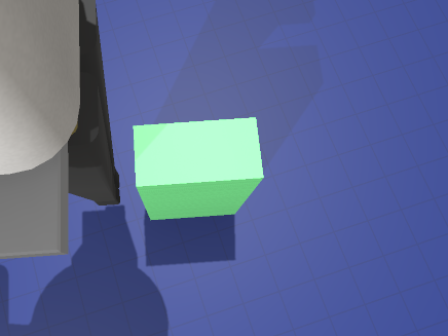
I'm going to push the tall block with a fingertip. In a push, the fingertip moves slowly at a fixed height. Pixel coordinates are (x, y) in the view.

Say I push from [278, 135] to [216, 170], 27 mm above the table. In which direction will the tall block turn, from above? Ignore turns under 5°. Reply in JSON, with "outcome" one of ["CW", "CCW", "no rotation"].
{"outcome": "no rotation"}
